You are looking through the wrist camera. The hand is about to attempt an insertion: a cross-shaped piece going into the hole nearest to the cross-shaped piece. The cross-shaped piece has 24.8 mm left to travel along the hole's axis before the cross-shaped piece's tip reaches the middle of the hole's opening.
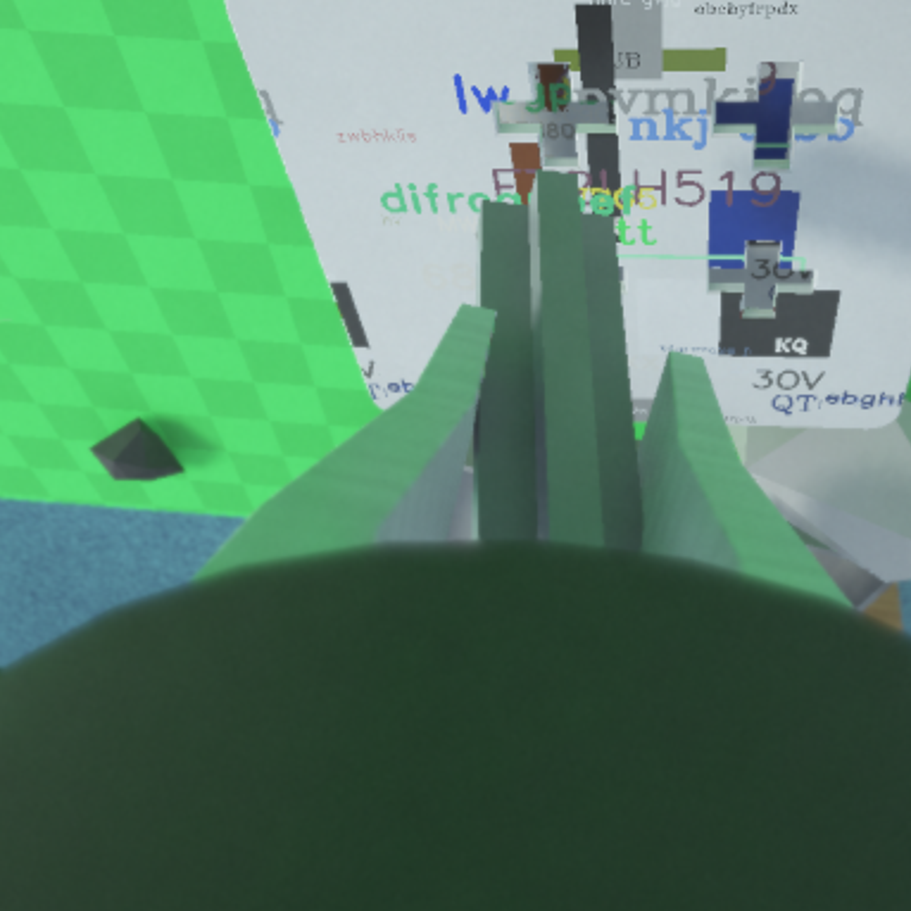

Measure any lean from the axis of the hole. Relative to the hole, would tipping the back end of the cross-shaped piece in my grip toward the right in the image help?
No

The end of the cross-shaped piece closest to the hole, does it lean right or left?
It leans left.

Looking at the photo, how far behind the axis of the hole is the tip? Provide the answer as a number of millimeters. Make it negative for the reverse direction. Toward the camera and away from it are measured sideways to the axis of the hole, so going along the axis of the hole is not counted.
-0.3

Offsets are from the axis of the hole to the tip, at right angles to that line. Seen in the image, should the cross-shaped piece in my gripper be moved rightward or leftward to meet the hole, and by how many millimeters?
Leftward, 1.3 mm

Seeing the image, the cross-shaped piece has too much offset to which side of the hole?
The right

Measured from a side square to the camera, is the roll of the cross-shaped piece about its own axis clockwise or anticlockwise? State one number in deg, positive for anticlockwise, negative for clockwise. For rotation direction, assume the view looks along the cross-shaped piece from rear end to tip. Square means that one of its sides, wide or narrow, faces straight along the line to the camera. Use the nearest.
-11.7

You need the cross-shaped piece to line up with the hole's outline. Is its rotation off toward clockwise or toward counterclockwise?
It's off toward clockwise.

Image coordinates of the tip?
(545, 222)

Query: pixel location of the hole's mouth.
(555, 119)

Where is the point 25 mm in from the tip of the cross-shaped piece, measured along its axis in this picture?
(550, 357)

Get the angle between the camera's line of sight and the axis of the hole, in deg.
35.7

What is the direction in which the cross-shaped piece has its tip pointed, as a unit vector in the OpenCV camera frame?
[-0.07, -0.81, 0.58]

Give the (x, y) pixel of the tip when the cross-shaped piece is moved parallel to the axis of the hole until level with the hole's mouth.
(563, 119)

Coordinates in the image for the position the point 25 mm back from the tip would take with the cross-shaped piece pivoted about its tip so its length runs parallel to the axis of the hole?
(522, 351)

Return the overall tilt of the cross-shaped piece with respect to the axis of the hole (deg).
8.7

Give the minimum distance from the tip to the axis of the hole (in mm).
1.3
